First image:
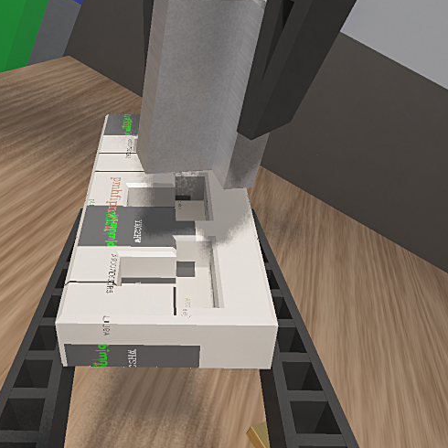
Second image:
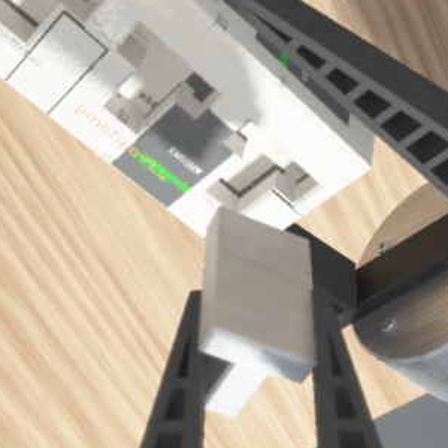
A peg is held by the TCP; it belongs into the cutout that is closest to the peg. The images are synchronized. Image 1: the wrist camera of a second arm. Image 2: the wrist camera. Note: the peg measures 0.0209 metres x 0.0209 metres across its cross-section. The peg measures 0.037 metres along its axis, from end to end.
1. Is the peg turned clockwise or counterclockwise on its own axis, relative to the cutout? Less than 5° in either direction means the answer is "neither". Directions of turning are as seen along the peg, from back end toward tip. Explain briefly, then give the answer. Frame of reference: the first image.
Across its tip, its midline runs from (143, 165) to (229, 160)
Matched to the cutout, that would run from (142, 157) to (232, 167)
So it's rolled about 17° counterclockwise
So: counterclockwise
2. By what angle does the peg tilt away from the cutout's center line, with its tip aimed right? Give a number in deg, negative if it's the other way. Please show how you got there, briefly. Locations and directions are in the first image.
Tip at (187, 162)
30 mm back along its center line: (215, 24)
If it were straight, that would be at (191, 17)
The difference has a component of 22.9 px right
At about 5.65 px/mm, that's 22.9 / 5.65 = 4.1 mm
Its back end leans asin(4.1 / 30) = 8° that way, so its tip points left
So: -8
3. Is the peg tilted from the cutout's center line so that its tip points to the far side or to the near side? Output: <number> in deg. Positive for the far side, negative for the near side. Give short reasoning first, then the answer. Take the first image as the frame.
If it were straight, the peg would be seen about 60° from end-on
It's seen about 55° from end-on
Its back end leans 60 - 55 = 5° to the near side, so its tip points to the far side
So: 5
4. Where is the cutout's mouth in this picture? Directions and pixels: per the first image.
(166, 268)
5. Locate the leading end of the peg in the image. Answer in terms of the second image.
(242, 254)
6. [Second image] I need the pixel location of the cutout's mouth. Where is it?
(250, 181)
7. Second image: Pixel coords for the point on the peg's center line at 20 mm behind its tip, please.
(242, 320)
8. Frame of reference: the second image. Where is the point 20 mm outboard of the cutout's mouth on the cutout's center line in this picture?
(237, 234)
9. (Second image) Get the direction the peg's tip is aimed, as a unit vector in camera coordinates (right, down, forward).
[0.00, -0.67, 0.74]
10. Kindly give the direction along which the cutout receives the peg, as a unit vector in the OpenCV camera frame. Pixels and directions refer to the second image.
[0.15, -0.69, 0.70]
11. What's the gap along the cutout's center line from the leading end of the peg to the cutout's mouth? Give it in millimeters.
29.9 mm
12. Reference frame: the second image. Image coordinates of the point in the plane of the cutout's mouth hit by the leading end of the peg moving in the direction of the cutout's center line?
(262, 172)
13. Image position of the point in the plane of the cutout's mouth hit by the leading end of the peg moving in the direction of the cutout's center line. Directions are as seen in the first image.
(184, 268)
